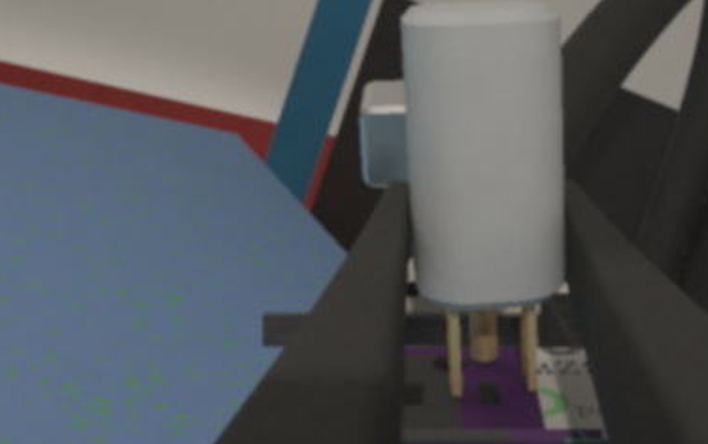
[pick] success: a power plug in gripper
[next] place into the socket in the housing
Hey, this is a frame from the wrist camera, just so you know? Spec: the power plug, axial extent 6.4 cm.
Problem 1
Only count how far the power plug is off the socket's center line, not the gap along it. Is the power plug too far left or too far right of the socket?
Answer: right
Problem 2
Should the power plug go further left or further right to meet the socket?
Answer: left
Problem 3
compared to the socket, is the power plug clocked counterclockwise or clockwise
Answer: counterclockwise
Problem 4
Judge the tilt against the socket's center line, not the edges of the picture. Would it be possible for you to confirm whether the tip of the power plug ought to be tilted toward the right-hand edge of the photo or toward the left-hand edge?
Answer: It ought to be tilted toward the left-hand edge.
